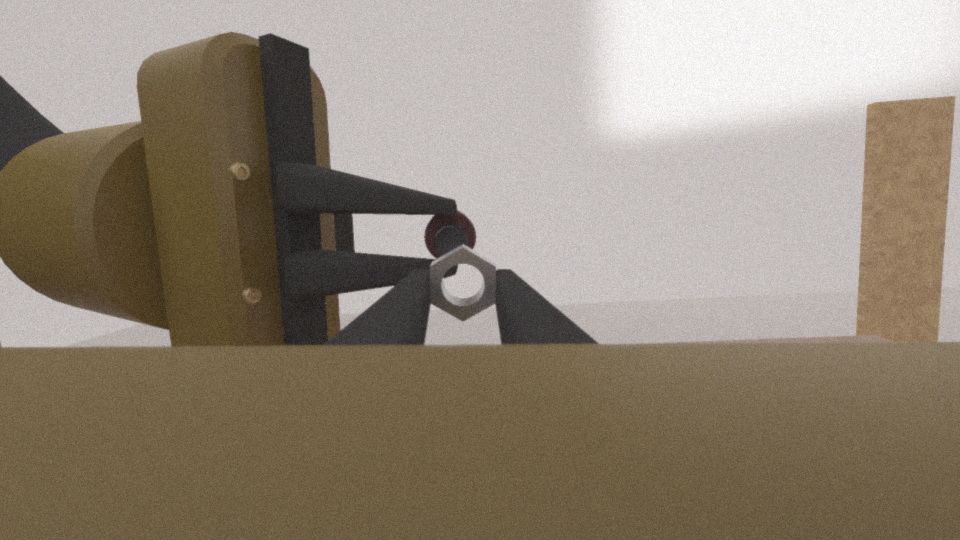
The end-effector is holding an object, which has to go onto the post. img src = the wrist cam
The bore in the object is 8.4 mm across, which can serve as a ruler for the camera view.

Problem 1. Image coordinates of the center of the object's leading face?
x=463, y=278
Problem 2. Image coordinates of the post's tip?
x=451, y=243
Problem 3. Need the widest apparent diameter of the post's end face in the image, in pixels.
35 px
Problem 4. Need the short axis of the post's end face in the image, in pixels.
34 px
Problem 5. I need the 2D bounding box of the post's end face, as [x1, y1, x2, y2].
[433, 226, 468, 260]
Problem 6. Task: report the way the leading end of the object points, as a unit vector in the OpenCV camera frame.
[-0.04, -0.16, 0.99]
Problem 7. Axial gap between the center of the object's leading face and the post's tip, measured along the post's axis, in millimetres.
Hard to tell from nearly end-on: probably 3 to 14 mm. A side view would settle it.
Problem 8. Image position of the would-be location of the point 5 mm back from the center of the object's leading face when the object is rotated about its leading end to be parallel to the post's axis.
x=464, y=283
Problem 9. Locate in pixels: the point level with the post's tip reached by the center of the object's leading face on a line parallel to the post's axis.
x=462, y=274
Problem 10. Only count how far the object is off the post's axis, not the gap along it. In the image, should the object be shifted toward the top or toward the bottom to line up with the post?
Toward the top
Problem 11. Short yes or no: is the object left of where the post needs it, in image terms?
No
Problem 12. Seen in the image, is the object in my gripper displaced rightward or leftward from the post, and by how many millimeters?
Rightward, 2.4 mm
